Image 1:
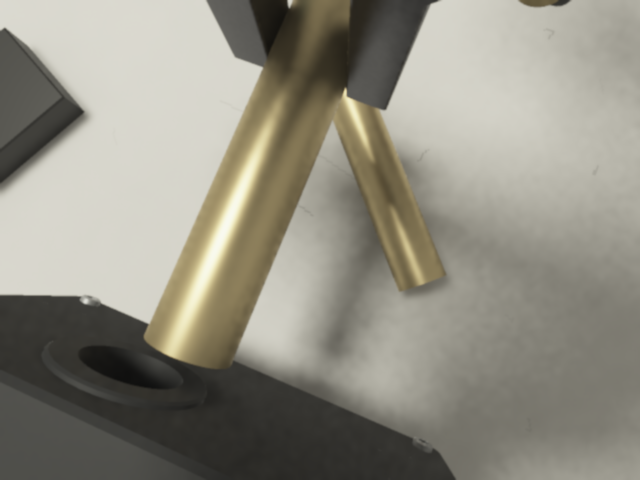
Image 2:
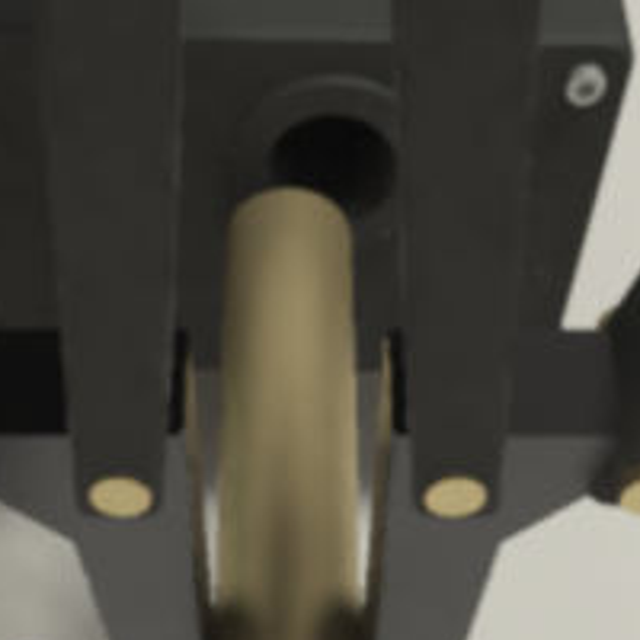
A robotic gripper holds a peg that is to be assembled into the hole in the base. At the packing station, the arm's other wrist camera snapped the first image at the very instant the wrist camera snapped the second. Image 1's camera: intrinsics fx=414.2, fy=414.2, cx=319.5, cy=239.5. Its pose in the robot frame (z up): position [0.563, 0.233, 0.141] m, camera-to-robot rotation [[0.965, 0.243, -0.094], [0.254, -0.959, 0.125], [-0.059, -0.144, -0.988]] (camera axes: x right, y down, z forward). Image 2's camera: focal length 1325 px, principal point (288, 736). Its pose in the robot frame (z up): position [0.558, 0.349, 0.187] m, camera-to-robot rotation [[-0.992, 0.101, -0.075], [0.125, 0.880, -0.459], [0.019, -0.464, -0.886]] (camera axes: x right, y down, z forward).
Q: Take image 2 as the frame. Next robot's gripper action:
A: Move the peg 5 mm right and 7 mm closer to the camera. Then guide it straight in.
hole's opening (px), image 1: (132, 366)
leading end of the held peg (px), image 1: (188, 350)
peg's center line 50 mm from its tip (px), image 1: (296, 99)
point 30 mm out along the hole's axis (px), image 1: (208, 194)
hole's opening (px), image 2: (331, 172)
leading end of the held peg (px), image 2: (287, 240)
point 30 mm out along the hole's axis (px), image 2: (335, 355)
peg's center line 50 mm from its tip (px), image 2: (287, 567)
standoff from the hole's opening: 4 mm
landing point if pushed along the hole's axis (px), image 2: (287, 219)
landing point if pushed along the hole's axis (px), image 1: (179, 371)
